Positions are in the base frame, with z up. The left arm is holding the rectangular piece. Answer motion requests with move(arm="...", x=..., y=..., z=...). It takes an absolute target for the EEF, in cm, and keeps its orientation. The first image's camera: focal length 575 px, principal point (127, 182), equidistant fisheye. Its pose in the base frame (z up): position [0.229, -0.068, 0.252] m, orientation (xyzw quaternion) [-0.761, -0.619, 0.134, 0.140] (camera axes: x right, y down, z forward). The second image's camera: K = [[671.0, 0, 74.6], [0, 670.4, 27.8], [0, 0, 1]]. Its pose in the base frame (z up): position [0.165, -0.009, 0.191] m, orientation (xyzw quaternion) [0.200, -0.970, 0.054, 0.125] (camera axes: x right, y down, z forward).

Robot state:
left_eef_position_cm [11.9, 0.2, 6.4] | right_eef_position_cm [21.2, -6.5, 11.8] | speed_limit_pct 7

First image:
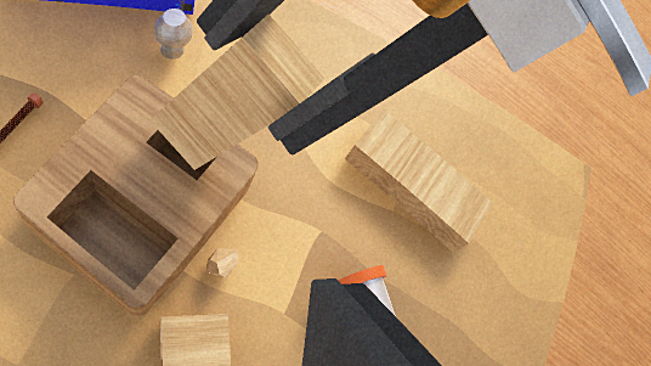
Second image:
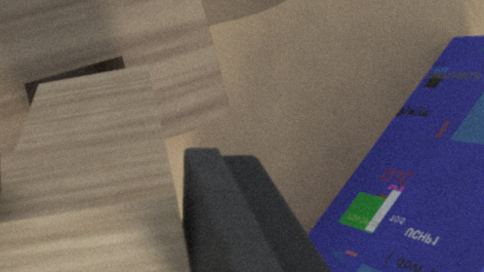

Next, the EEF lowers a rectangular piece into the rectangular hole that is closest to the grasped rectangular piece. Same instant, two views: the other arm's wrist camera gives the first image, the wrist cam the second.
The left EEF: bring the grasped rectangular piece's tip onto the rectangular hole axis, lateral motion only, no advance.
move(arm="left", x=12.1, y=0.2, z=6.4)
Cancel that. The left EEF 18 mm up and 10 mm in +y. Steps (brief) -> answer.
Now at [11.9, 0.2, 6.4]
Move by [0.0, 1.0, 1.8]
x: 11.9 + 0.0 = 11.9
y: 0.2 + 1.0 = 1.2
z: 6.4 + 1.8 = 8.2
=> move(arm="left", x=11.9, y=1.2, z=8.2)
